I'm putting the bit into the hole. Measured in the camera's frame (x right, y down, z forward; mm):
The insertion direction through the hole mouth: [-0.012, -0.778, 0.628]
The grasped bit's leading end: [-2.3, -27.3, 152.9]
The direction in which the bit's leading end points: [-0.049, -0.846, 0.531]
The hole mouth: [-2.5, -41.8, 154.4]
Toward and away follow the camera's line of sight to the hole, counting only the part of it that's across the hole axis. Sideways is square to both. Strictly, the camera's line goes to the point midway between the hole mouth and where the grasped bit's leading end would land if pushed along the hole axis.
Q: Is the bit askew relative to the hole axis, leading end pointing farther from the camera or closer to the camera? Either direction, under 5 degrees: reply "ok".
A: Closer
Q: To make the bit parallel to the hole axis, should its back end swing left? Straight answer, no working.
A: Yes
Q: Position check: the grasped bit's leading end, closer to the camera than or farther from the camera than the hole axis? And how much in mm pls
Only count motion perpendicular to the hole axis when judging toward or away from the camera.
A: 7.9 mm farther
